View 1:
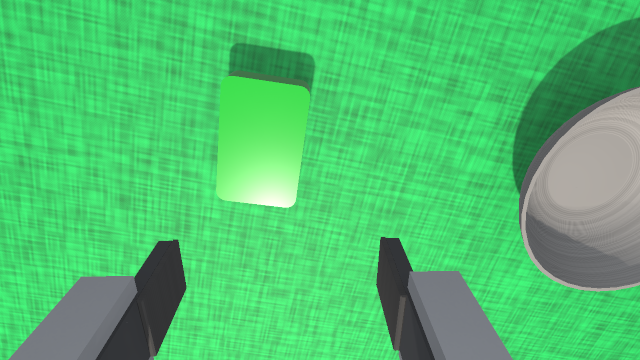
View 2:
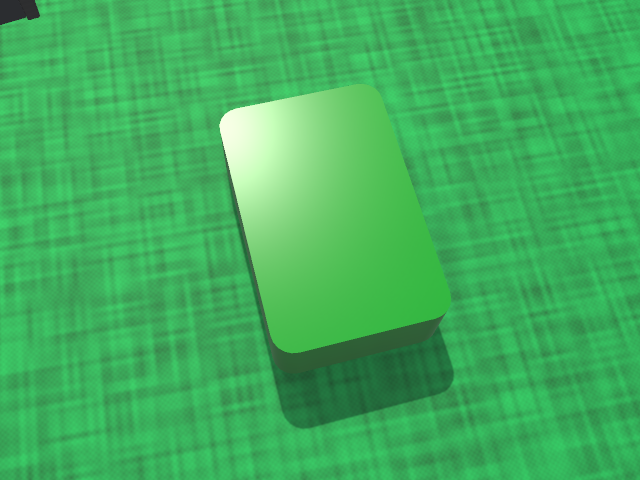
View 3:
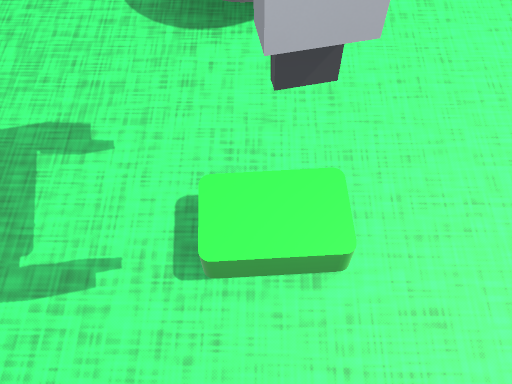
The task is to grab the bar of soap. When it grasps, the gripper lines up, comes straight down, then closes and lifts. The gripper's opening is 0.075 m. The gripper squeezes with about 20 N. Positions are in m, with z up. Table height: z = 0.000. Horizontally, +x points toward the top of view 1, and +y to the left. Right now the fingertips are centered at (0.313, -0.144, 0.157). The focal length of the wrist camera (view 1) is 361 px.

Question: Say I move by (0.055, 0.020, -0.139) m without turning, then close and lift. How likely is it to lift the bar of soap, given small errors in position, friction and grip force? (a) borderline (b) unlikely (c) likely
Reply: a

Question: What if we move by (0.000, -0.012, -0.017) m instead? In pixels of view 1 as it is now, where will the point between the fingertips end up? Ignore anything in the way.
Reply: (312, 238)

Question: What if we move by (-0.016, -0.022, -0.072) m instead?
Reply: (328, 208)

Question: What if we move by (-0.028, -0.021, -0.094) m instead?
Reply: (324, 209)

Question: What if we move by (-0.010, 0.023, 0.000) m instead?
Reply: (224, 285)
